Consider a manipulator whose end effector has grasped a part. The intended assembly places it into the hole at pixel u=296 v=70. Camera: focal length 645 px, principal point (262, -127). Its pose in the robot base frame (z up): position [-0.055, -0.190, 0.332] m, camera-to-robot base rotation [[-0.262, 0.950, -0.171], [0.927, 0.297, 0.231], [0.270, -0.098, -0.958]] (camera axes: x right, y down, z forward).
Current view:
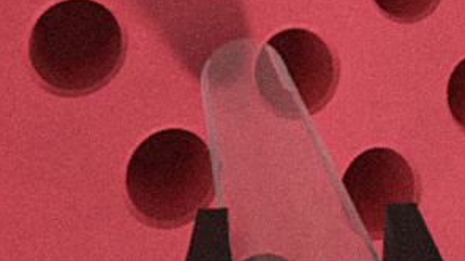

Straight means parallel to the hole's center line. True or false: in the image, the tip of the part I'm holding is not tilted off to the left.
True
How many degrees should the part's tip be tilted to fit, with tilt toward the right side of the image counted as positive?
-7°
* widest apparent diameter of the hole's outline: 86 px
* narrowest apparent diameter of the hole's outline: 78 px
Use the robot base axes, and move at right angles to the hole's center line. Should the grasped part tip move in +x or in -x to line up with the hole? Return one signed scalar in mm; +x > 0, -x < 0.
-6
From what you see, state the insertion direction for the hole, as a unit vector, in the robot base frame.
[0.00, 0.00, -1.00]
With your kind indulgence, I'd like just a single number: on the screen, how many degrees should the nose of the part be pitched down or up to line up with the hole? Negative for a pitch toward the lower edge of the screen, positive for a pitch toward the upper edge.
-11°
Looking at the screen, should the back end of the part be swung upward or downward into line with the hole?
upward
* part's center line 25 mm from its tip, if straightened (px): (264, 97)
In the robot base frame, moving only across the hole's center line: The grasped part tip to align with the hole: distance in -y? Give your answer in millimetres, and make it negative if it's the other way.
-21
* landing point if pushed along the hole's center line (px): (236, 73)
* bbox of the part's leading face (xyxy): [204, 41, 281, 116]
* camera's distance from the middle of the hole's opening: 24.0 cm
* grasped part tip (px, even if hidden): (243, 79)
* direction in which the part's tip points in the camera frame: [-0.15, -0.09, 0.98]
